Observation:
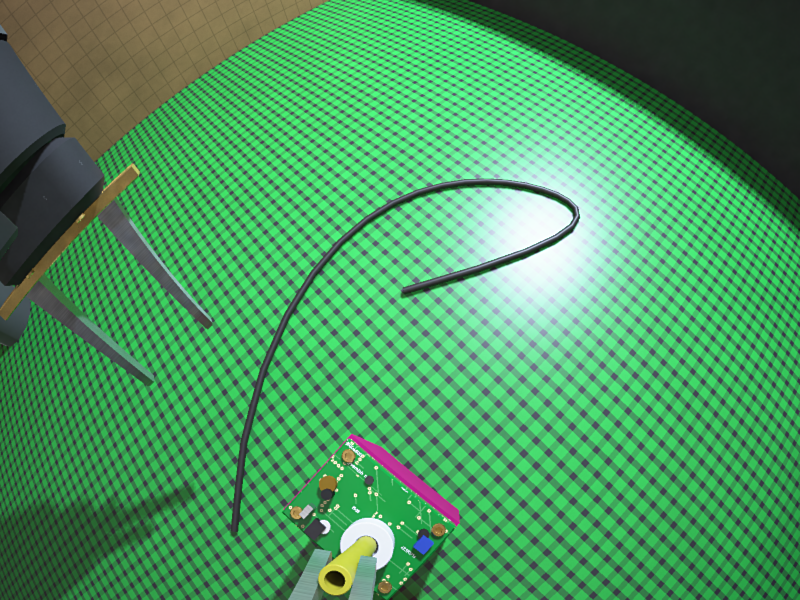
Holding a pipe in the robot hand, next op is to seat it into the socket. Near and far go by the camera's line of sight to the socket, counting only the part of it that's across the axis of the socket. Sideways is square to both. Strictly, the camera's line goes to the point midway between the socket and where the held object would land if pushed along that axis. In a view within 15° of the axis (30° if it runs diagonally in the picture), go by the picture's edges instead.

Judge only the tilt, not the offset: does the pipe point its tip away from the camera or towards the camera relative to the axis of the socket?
away
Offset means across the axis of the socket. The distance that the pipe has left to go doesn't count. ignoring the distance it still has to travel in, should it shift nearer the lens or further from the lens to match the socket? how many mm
further from the lens, 1.1 mm
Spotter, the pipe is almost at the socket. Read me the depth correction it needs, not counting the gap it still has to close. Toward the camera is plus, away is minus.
-1.1 mm
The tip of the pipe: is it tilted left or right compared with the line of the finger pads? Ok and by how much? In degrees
0.2 degrees left
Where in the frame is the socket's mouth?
(366, 547)
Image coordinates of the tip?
(366, 545)
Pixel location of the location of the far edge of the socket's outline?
(361, 556)
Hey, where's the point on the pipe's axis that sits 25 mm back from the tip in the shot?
(358, 554)
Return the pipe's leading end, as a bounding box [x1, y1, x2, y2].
[356, 536, 376, 555]
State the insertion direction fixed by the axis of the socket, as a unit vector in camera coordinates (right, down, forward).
[0.04, 0.34, 0.94]
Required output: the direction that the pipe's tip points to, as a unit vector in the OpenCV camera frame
[0.03, 0.44, 0.90]
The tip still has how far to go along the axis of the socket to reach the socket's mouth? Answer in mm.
1.6 mm
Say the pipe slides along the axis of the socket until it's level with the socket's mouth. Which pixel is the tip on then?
(366, 544)
